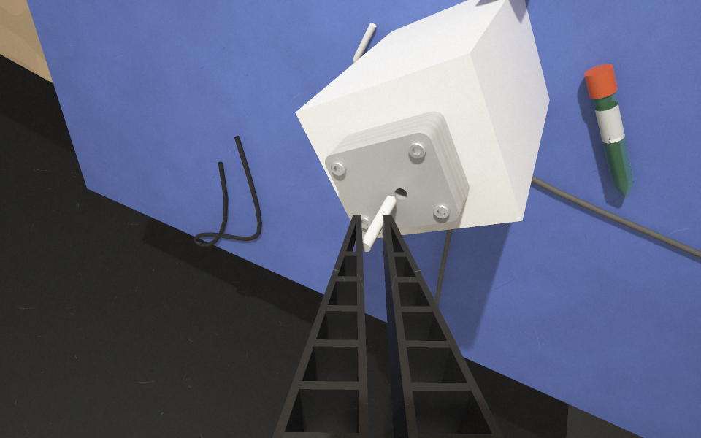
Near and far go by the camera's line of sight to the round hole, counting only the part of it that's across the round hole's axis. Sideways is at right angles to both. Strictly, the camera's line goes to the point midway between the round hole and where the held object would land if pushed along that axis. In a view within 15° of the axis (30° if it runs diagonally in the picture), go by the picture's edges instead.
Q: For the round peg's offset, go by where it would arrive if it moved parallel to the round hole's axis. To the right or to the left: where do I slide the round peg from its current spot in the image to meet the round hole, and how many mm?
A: To the right, 1.9 mm
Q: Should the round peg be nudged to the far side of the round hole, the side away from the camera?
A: No
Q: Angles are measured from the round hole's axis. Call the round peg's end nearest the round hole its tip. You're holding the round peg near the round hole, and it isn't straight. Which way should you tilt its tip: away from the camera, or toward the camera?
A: away
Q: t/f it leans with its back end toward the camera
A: false
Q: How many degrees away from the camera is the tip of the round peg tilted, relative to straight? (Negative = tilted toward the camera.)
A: -5°
